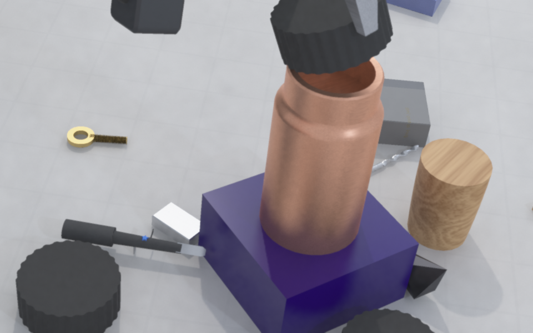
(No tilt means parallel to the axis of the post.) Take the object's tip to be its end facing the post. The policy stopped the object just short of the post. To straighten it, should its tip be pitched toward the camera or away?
Its tip should be pitched away from the camera.
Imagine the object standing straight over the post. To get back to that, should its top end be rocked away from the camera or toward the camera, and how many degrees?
Toward the camera, 3 degrees.
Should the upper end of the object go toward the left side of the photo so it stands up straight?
No
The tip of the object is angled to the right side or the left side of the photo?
It is angled to the right side.
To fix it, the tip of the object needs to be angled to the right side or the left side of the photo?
It needs to be angled to the left side.
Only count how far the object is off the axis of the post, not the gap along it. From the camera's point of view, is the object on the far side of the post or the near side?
The far side
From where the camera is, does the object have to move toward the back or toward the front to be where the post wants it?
front
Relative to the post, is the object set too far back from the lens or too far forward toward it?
Too far back from the lens, 5 mm.
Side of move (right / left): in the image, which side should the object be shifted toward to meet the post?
Right
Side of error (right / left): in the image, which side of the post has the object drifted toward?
Left
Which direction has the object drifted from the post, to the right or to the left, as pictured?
It has drifted to the left.
